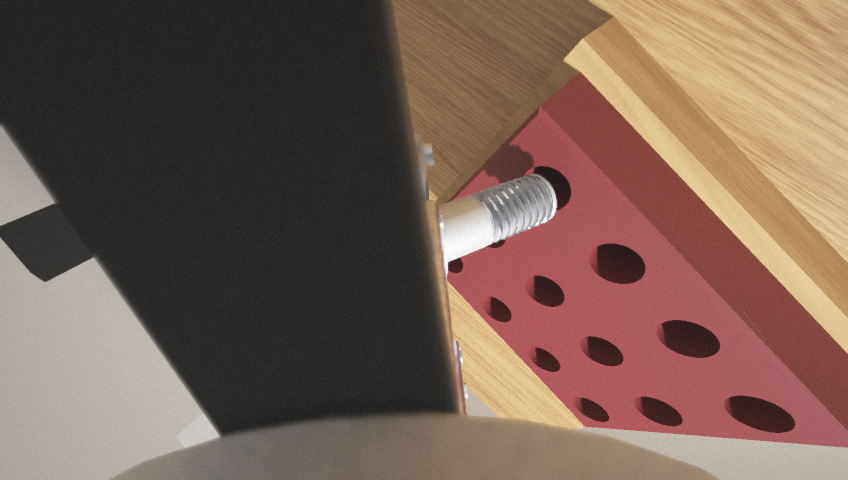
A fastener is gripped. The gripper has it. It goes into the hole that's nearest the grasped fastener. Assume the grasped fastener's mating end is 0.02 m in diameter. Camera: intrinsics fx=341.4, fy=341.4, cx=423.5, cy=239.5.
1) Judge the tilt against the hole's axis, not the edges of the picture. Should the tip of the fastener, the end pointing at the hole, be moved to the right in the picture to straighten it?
No
